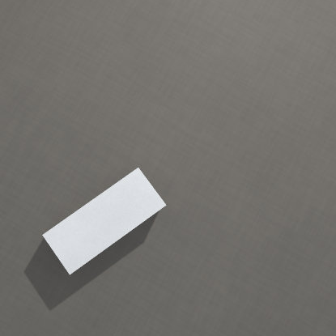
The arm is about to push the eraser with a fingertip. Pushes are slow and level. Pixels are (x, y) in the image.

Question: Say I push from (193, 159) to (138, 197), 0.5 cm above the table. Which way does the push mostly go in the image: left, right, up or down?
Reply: left

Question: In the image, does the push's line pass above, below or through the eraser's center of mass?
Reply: Through it

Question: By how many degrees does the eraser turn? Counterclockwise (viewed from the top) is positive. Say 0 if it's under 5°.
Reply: 0
